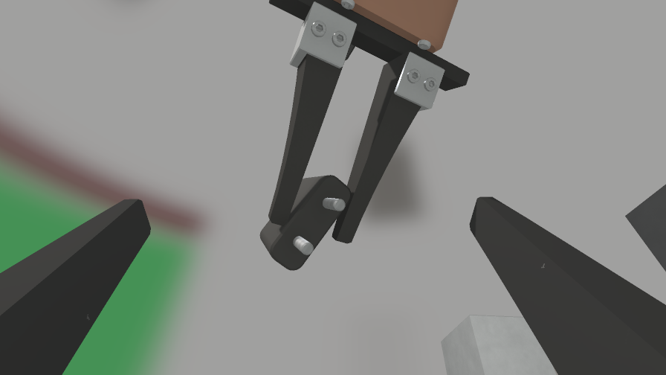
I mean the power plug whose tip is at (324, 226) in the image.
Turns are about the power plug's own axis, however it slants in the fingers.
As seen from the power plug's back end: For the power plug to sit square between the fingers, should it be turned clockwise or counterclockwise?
Clockwise
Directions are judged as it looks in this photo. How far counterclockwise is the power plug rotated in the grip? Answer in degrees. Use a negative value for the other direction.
-21
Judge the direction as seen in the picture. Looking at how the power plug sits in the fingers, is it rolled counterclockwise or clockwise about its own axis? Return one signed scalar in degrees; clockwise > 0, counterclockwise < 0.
21
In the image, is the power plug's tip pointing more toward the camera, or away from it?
Toward
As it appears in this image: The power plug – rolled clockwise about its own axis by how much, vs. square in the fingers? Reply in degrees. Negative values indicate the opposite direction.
21
